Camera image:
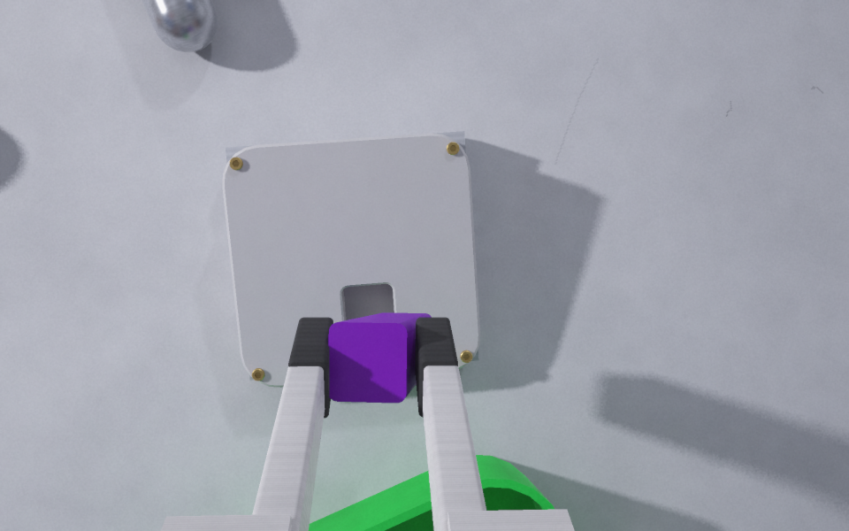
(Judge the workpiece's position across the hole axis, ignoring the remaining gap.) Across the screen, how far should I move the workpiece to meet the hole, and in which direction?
10.8 mm to the left
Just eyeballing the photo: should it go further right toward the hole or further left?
It should go further left.
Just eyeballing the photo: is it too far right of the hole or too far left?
It's too far right.
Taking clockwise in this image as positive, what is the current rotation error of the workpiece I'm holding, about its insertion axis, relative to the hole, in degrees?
+5°
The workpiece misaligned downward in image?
Yes
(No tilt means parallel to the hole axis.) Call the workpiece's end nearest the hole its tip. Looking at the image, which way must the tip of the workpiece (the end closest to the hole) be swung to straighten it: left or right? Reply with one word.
left
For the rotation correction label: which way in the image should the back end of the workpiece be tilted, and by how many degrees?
Right, 9°
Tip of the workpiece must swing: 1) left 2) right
1
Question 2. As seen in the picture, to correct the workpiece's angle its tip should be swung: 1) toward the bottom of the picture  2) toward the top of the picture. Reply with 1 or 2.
2
